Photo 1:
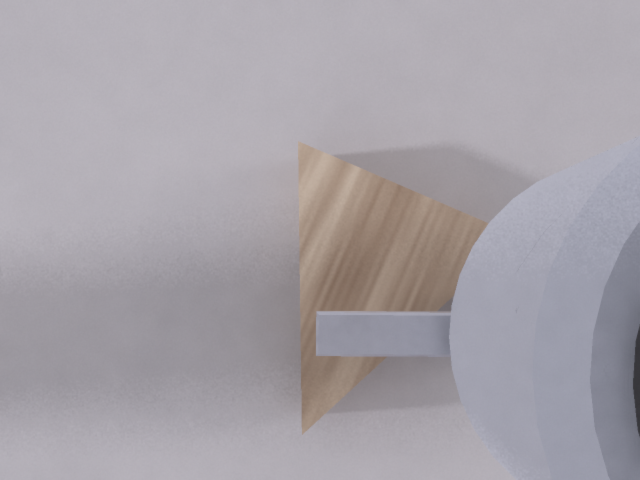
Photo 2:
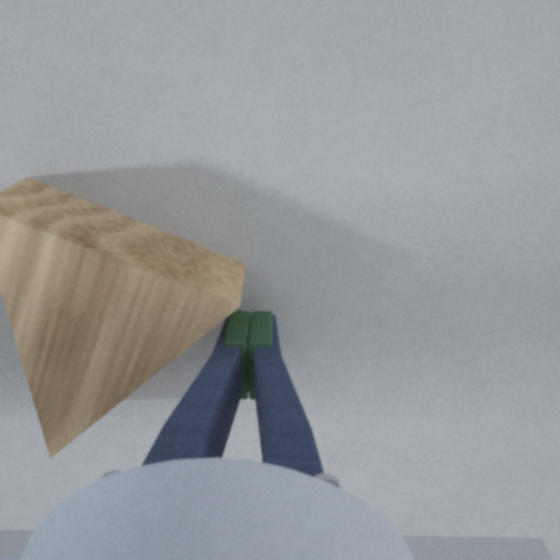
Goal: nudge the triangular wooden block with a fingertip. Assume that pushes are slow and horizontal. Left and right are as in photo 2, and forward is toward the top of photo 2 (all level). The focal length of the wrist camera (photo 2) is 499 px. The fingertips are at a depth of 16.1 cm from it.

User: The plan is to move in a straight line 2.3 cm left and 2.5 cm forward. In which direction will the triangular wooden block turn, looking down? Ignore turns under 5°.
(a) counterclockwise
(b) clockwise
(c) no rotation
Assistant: a

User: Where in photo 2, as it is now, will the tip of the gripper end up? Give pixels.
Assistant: (174, 268)
